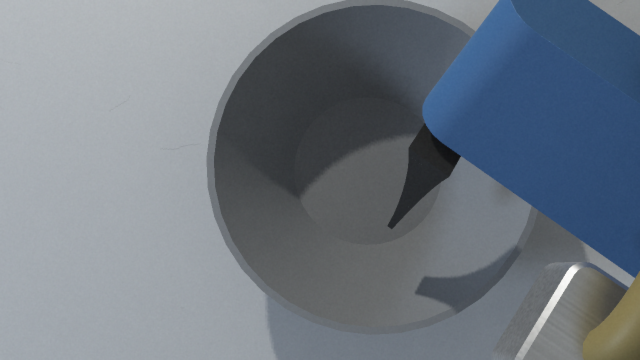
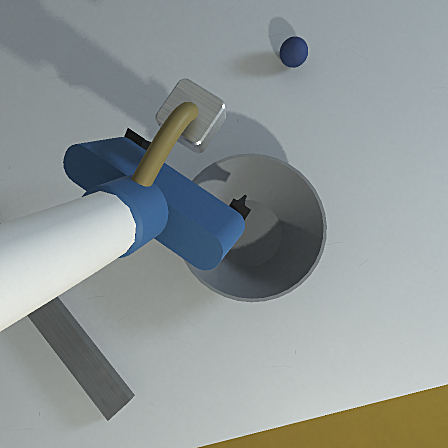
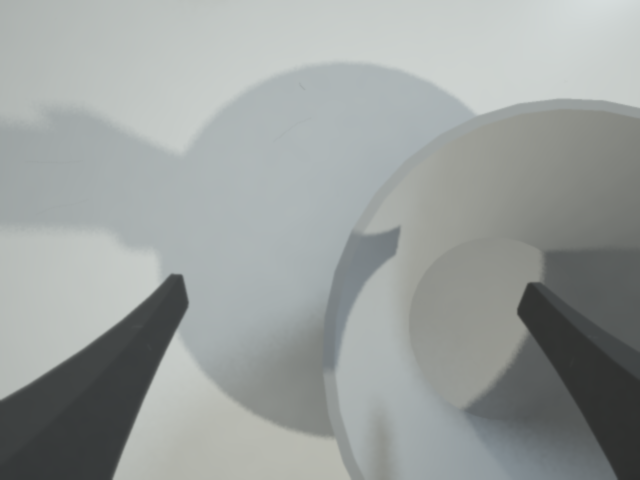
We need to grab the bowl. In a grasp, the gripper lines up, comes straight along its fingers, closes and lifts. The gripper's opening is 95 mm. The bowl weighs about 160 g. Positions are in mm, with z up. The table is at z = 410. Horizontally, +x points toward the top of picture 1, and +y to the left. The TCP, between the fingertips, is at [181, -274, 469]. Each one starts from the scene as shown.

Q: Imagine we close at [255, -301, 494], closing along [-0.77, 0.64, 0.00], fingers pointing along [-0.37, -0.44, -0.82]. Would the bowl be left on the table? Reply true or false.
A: true

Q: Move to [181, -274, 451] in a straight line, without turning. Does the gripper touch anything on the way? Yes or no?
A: No

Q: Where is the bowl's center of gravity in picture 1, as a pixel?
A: [370, 168]

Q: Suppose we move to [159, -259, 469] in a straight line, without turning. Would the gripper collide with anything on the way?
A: No.

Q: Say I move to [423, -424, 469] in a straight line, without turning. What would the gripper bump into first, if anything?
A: Nothing
